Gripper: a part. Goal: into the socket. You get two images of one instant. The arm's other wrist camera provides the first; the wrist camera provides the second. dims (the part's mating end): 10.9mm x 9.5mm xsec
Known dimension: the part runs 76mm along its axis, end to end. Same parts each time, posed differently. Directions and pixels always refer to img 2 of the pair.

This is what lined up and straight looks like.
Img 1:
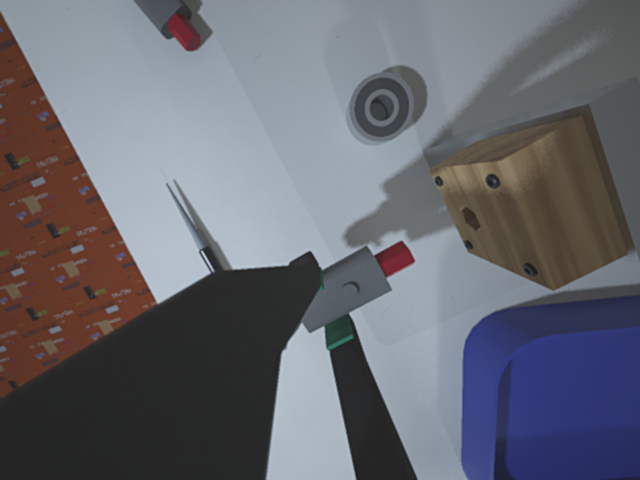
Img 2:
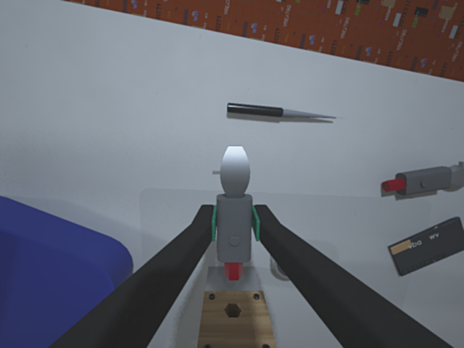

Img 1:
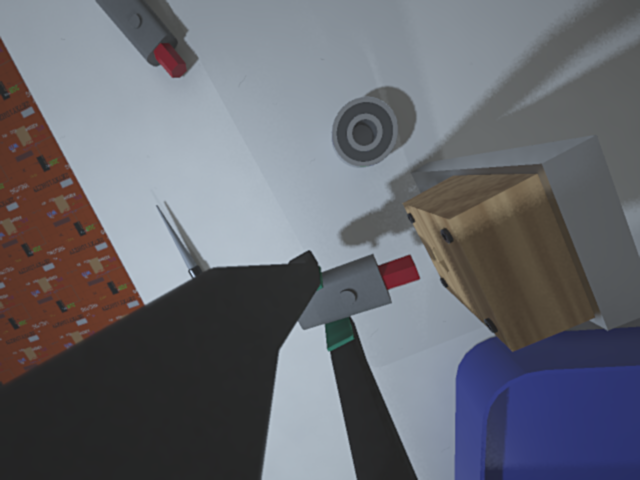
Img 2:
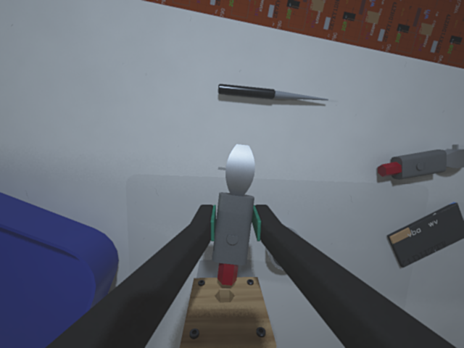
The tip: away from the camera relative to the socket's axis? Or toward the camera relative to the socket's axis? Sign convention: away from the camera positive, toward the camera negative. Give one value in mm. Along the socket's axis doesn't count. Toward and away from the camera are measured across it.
1
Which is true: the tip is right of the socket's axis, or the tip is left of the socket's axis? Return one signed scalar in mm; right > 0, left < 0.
1
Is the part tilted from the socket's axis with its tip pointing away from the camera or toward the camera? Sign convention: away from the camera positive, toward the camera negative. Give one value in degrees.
-6
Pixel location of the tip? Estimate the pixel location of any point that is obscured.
(226, 280)
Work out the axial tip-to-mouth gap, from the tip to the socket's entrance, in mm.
9 mm

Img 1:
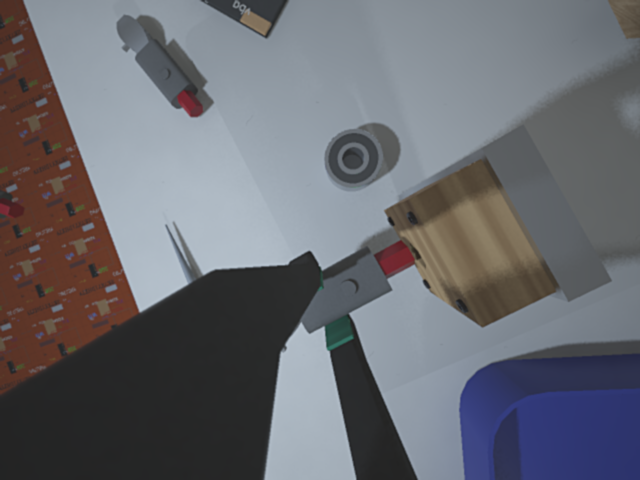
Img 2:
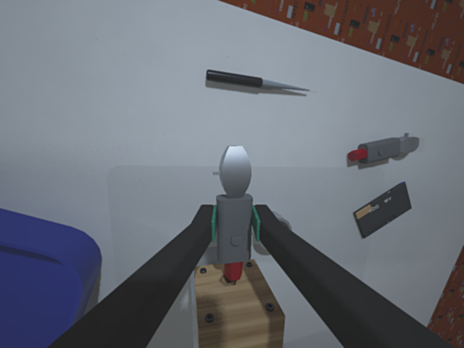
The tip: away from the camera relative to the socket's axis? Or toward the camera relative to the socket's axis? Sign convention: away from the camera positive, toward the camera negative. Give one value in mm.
1
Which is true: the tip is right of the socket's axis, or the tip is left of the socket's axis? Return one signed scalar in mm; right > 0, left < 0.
3
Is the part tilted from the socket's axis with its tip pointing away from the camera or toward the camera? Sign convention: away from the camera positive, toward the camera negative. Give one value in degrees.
0
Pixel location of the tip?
(233, 274)
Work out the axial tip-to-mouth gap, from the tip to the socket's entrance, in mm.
2 mm

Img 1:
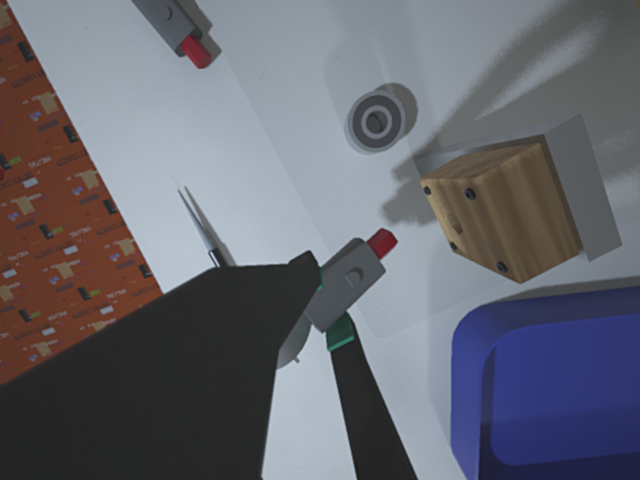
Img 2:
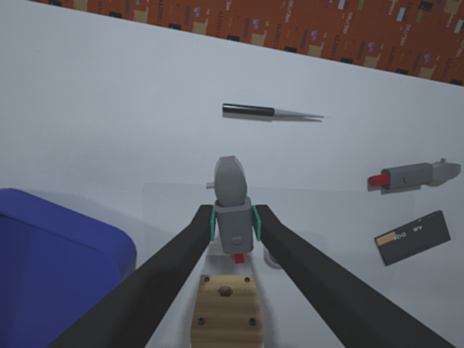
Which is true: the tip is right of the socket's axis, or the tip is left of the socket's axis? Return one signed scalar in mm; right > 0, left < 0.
9
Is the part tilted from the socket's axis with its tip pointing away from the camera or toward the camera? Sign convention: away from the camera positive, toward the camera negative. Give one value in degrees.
22
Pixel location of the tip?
(239, 257)
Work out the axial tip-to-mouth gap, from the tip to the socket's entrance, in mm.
27 mm
